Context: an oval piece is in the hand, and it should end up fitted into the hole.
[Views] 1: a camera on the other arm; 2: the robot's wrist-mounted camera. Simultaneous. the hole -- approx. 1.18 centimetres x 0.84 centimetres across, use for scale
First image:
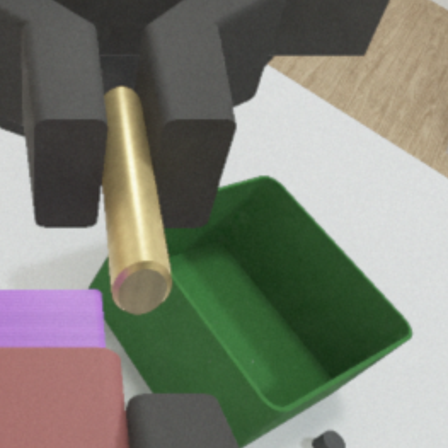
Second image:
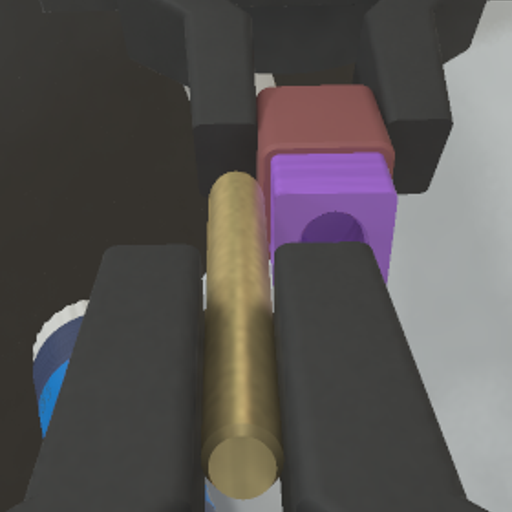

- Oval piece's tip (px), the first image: (142, 292)
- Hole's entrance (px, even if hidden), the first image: (36, 332)
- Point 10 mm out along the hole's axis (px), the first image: (36, 270)
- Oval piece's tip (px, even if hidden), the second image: (236, 201)
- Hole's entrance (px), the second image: (332, 249)
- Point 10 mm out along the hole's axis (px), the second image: (344, 310)
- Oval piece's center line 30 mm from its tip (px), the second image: (241, 431)
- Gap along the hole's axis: 0 mm
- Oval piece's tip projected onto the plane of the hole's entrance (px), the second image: (236, 200)
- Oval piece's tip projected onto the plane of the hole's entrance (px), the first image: (142, 293)

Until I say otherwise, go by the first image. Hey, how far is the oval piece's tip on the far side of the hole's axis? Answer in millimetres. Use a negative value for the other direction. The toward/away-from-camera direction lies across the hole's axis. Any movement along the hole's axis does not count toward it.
-7

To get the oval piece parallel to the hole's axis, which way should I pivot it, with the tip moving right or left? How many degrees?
0 degrees

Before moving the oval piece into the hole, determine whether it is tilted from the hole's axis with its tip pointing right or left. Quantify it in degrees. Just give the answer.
0 degrees
